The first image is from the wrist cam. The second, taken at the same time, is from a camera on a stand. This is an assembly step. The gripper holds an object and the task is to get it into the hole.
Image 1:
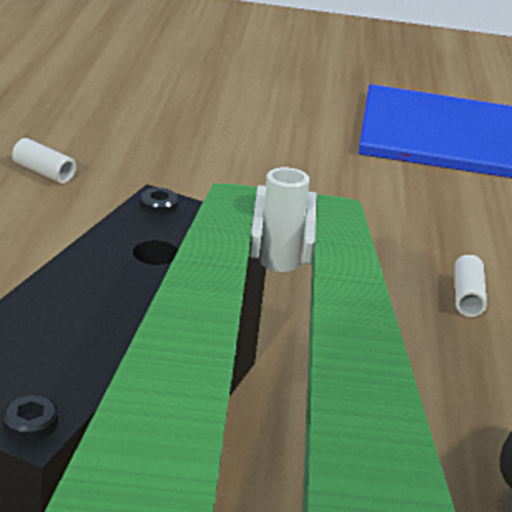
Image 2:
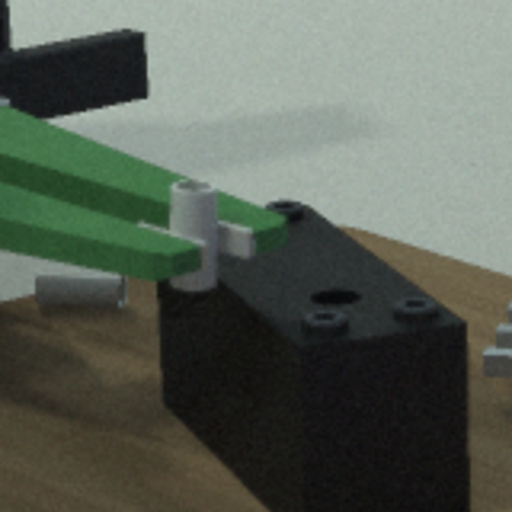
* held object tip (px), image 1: (280, 261)
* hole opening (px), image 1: (155, 252)
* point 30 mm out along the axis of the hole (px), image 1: (168, 76)
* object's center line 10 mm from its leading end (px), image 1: (285, 201)
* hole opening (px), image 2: (335, 297)
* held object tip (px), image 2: (193, 283)
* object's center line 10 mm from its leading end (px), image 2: (193, 214)
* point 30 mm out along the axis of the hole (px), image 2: (329, 93)
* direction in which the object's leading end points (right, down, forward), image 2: [-0.09, 0.95, 0.29]
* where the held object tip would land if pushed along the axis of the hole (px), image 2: (194, 318)
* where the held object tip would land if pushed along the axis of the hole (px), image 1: (276, 289)
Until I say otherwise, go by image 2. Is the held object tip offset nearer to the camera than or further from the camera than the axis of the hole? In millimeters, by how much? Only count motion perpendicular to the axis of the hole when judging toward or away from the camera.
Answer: 7.0 mm nearer
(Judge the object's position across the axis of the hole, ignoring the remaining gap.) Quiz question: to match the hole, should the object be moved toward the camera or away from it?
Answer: Away from it
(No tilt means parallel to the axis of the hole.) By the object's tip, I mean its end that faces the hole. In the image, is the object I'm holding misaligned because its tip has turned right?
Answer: No
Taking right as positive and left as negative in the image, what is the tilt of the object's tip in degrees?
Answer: -3°
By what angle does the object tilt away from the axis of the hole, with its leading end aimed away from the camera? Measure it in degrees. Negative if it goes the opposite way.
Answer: 1
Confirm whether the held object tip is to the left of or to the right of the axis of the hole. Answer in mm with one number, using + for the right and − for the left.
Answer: -19.3
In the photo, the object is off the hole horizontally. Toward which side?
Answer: The left side
